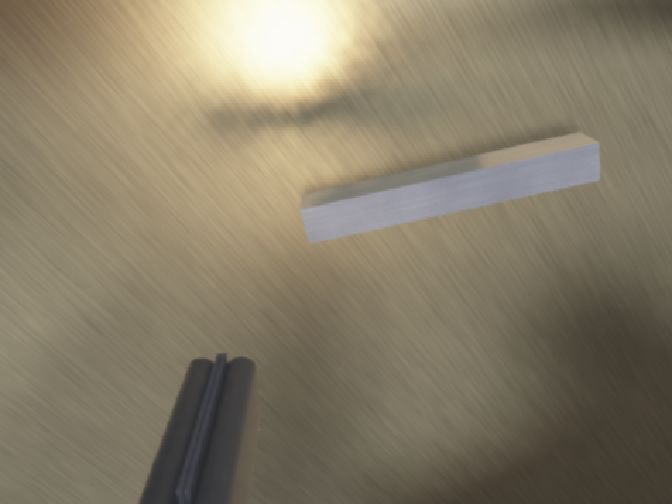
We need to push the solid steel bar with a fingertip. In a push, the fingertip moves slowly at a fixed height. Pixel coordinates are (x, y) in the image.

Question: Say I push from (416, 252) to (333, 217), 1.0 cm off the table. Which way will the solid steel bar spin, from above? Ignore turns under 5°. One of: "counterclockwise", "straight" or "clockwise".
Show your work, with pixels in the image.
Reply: In the image, it goes mostly left.
The center of mass is at (444, 187).
The push's line passes below the center of mass.
Pushing left, below the center of mass, turns it clockwise.
Answer: clockwise
